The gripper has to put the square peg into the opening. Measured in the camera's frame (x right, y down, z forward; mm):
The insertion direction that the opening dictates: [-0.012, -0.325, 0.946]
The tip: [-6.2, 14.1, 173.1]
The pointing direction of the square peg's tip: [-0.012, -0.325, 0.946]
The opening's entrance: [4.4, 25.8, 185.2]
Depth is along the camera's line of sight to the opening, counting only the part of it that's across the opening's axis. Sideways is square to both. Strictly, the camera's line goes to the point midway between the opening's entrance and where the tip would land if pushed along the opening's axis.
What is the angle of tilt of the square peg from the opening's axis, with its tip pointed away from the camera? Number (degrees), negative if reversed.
0

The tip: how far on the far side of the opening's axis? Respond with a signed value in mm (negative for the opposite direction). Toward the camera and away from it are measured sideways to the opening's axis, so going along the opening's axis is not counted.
-15

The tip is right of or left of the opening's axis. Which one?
Left
